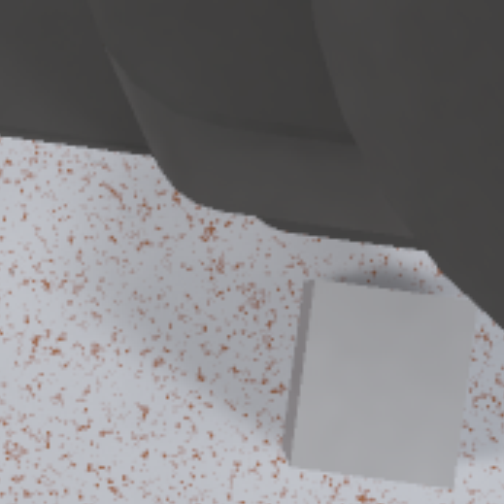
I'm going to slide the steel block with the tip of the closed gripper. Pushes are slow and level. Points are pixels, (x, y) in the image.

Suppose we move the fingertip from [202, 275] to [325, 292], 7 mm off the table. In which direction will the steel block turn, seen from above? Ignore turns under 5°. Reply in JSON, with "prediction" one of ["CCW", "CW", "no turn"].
{"prediction": "CW"}
